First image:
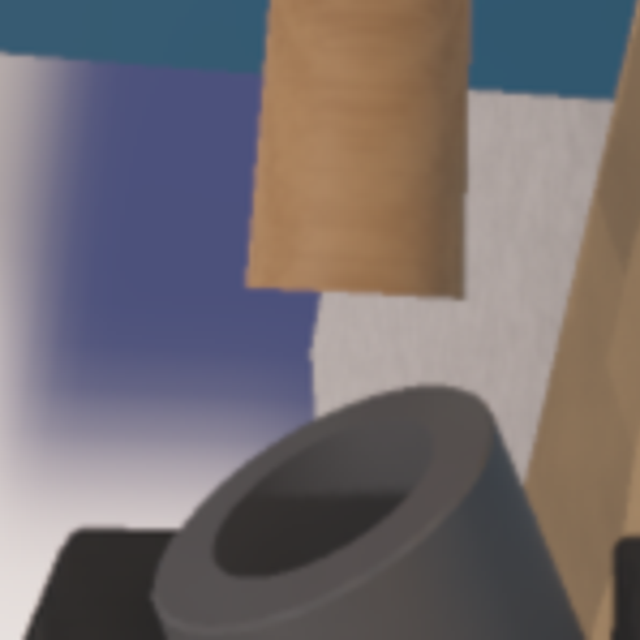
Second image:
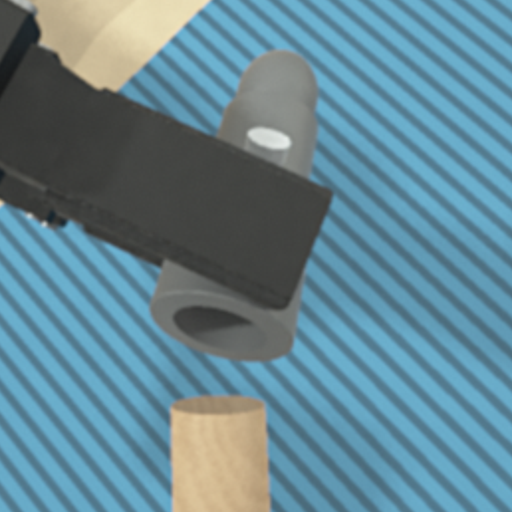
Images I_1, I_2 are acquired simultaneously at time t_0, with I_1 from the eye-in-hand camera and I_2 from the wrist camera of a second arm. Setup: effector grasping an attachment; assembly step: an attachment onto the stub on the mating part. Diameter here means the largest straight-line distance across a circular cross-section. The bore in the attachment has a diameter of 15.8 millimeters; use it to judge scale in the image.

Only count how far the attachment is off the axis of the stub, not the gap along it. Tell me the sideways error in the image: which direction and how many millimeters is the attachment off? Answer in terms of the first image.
Left, 1.4 mm

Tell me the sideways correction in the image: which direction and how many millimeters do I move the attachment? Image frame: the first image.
Right, 1.4 mm

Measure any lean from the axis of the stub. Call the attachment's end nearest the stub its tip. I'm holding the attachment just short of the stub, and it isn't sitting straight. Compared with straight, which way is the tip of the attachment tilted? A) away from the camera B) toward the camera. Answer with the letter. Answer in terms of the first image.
B

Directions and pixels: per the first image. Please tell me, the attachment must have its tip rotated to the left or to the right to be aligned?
To the right.
